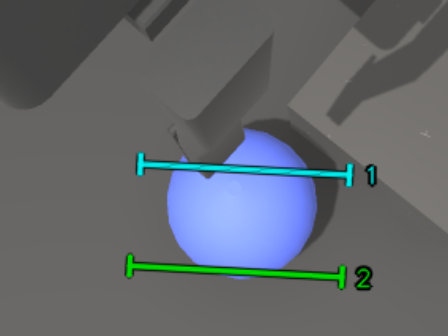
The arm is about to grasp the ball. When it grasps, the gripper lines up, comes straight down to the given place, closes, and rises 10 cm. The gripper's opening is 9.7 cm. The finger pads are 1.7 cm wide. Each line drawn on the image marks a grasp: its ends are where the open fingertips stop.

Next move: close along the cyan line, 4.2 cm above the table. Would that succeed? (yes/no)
yes
